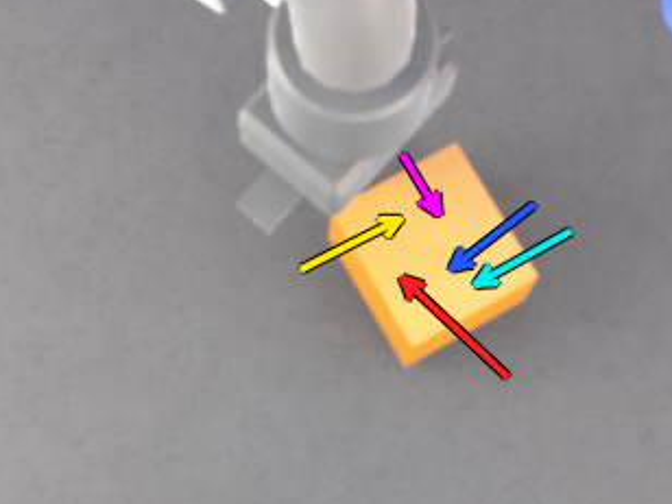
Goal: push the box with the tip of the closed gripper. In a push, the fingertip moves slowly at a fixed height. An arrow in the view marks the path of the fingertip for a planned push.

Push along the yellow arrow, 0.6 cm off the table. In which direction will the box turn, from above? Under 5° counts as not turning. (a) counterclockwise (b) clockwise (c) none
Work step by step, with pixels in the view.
The push goes from [302, 268] to [399, 219].
In the view, it goes mostly right.
The center of mass is at [430, 256]. Projected to the push's height, it's at [426, 266].
The push's line passes above the center of mass.
Pushing right, above the center of mass, turns it clockwise.
Answer: b
